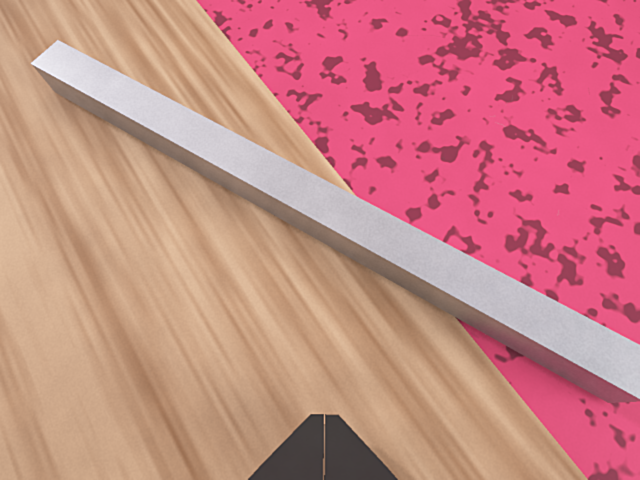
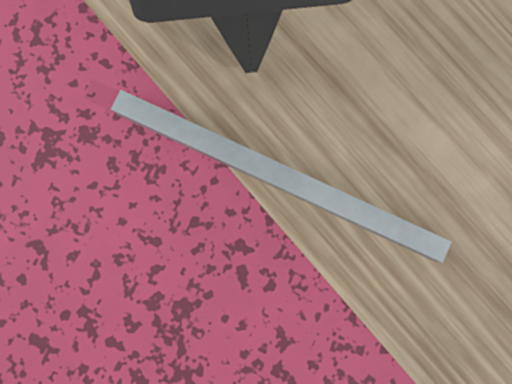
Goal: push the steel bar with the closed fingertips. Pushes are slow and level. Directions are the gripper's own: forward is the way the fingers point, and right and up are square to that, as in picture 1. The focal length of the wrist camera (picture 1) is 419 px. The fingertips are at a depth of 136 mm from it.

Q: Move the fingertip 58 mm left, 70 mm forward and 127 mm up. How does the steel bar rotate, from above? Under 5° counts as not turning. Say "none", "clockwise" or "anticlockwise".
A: clockwise
